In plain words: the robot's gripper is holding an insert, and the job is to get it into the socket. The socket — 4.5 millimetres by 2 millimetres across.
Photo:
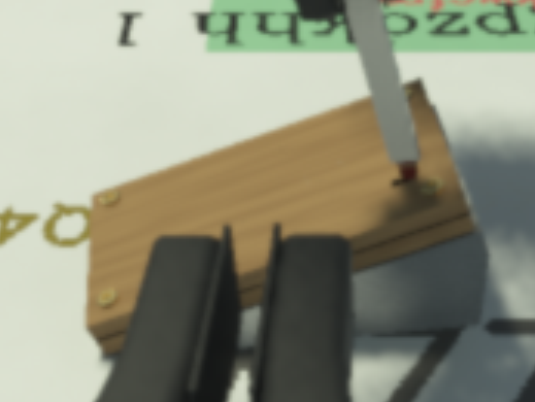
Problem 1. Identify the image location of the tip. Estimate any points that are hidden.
[410, 177]

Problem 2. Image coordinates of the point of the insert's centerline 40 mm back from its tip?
[363, 7]

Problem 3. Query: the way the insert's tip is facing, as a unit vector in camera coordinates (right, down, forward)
[0.25, 0.70, 0.67]

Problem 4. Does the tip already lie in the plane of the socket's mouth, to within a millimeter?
yes

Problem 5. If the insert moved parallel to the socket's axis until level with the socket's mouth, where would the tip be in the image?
[411, 179]

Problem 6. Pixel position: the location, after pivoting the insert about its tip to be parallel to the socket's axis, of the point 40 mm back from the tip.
[352, 13]

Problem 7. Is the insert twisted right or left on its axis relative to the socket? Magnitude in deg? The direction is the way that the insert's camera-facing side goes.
Unclear from this view: somewhere between 56° left and 5° right. A closer look or another angle would help.

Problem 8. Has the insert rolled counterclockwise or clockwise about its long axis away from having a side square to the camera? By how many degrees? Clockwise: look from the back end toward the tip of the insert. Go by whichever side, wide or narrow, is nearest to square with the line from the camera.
Unclear from this view: probably between 56° clockwise and 5° counterclockwise. I'd look again from closer, or from another side.
